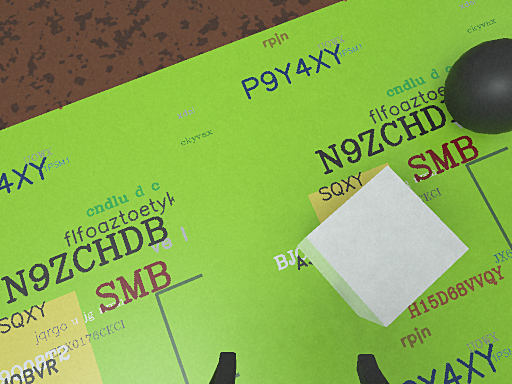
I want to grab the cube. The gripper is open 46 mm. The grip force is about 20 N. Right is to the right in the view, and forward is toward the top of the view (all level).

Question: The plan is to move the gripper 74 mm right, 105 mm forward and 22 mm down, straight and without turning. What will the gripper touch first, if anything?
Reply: The cube

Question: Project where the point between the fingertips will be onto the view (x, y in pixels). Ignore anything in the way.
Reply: [440, 122]

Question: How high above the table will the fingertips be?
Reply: 36 mm
